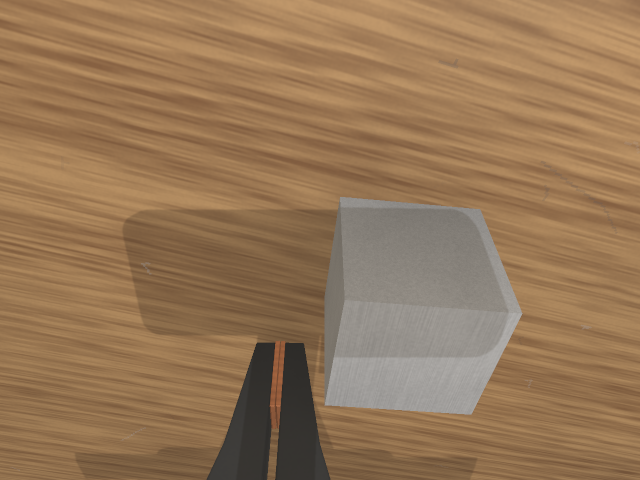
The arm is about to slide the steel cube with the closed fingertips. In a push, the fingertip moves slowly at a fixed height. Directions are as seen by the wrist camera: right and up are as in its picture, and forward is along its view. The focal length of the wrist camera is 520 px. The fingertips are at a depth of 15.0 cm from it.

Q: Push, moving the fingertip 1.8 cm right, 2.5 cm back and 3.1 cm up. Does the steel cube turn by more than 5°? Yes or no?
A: Yes
